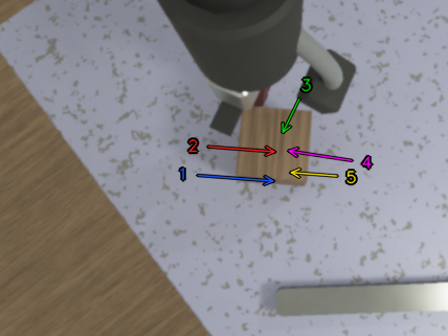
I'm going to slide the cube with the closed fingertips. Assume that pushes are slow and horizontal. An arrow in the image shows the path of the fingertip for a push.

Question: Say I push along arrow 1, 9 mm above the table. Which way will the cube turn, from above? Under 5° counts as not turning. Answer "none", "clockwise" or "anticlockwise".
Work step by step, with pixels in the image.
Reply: The push goes from (197, 175) to (272, 181).
In the image, it goes mostly right.
The center of mass is at (275, 148). Projected to the push's height, it's at (276, 152).
The push's line passes below the center of mass.
Pushing right, below the center of mass, turns it counterclockwise.
Answer: anticlockwise
